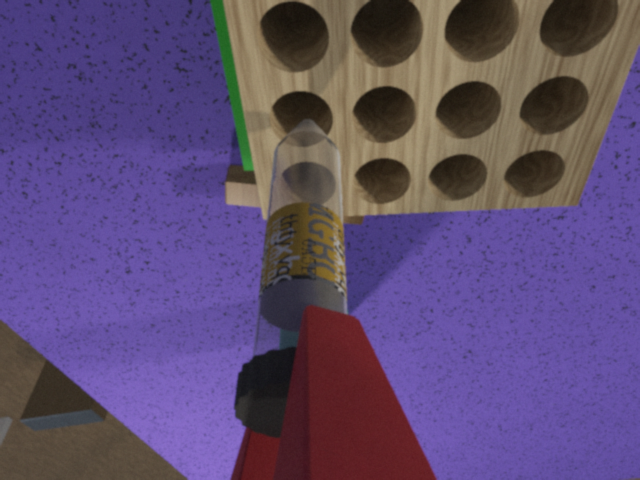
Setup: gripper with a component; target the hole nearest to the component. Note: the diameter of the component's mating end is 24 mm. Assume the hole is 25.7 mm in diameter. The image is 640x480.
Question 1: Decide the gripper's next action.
Shift the component 2.7 mm left and 1.9 mm away from the camera. Then slide it straight in.

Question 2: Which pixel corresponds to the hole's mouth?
(301, 120)

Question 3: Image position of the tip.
(307, 125)

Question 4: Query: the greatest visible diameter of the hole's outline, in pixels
64 px

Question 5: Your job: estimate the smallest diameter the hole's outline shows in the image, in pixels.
56 px

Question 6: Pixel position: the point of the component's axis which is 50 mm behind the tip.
(305, 213)

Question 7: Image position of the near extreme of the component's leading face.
(307, 119)

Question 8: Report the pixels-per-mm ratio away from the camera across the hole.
2.2

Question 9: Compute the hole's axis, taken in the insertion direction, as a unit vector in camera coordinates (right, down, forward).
[0.00, -0.70, 0.72]

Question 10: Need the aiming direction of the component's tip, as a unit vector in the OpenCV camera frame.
[0.00, -0.72, 0.70]

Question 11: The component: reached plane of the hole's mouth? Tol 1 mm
No

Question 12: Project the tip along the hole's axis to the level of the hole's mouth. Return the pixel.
(307, 116)
